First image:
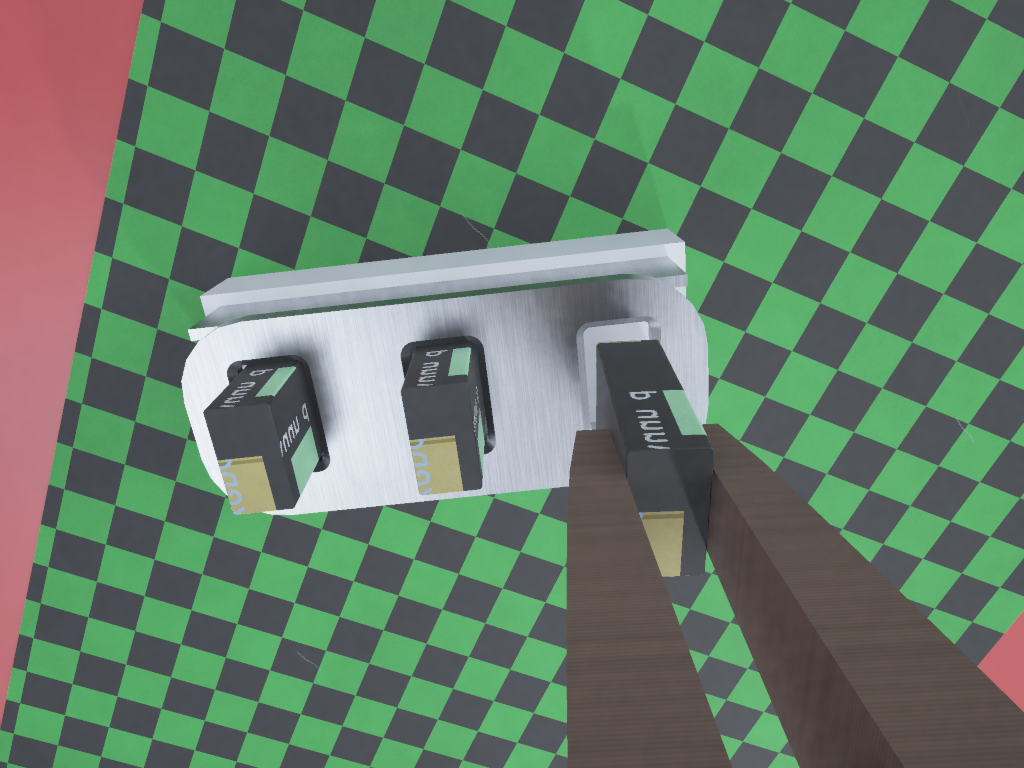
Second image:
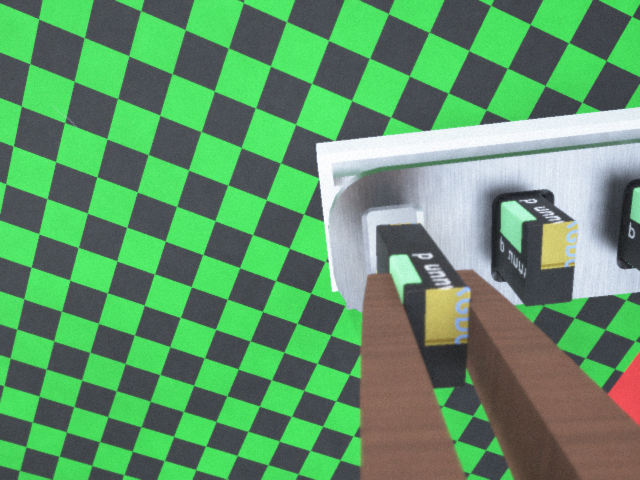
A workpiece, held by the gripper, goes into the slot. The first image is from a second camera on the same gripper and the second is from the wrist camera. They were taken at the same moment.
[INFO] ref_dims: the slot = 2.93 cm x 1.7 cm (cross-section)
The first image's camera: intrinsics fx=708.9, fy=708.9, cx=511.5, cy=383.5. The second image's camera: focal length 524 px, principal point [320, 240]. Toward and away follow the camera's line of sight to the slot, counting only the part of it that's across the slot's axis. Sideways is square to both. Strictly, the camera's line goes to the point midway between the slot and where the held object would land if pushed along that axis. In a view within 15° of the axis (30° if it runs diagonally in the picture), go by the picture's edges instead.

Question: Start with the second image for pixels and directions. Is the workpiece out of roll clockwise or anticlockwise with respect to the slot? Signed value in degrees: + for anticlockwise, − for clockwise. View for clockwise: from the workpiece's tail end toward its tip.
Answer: -4
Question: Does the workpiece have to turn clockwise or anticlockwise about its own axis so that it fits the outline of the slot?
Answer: Anticlockwise
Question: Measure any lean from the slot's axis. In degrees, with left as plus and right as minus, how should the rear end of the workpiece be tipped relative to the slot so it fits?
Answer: +2°
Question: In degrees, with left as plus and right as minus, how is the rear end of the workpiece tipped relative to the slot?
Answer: -2°
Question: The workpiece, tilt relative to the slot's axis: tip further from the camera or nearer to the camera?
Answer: Further
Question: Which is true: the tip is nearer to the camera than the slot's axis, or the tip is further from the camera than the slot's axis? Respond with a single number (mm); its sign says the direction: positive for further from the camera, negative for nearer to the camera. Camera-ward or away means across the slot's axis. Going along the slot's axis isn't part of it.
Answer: 0.5
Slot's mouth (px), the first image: [621, 381]
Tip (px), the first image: [626, 392]
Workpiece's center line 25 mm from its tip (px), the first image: [643, 442]
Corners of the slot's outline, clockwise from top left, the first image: [583, 330], [652, 323], [656, 429], [591, 436]
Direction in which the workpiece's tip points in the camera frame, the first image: [0.01, -0.41, 0.91]
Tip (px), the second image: [398, 262]
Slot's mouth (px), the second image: [394, 250]
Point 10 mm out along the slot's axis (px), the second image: [399, 262]
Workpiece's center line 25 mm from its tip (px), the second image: [414, 294]
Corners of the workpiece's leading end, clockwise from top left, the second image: [375, 224], [421, 222], [420, 298], [376, 300]
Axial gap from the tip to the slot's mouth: 8.7 mm
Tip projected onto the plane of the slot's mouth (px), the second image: [394, 252]
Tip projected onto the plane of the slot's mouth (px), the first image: [621, 379]
